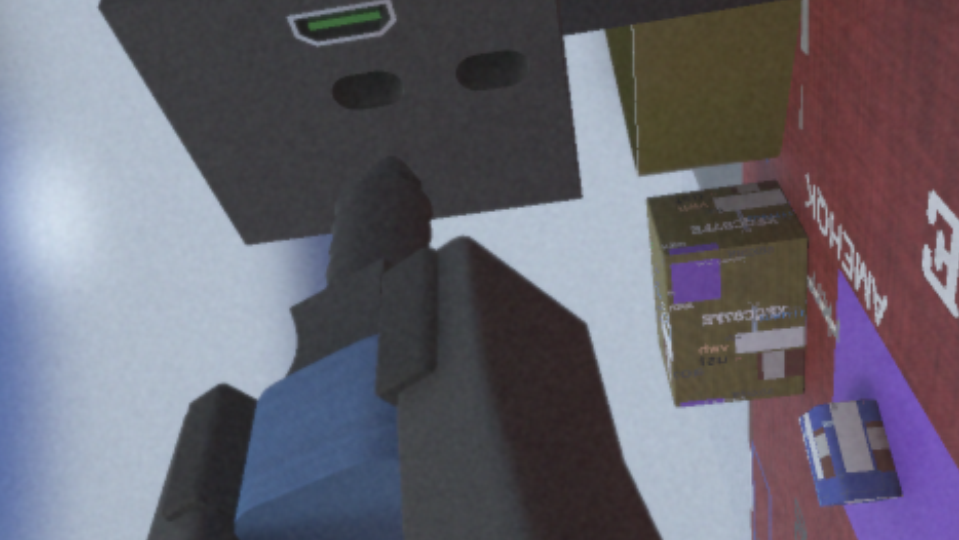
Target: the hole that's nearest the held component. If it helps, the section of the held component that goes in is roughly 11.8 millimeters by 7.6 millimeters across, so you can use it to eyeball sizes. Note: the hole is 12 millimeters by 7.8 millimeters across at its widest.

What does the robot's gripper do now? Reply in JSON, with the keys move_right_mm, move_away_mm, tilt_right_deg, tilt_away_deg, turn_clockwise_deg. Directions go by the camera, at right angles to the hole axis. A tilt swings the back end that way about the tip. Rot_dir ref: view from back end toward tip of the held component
{"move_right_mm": -3.6, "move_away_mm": -0.9, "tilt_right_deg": 2, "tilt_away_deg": 6, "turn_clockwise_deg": 26}
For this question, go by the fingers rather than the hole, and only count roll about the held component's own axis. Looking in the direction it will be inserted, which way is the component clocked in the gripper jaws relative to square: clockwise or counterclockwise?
Clockwise
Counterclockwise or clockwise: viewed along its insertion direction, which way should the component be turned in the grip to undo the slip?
It should be turned counterclockwise in the grip.
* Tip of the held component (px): (387, 167)
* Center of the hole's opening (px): (368, 90)
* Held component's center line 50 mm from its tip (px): (364, 469)
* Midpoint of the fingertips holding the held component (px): (374, 375)
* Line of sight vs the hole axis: 43°
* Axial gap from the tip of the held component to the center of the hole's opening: 15.9 mm
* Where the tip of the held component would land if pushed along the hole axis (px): (389, 96)
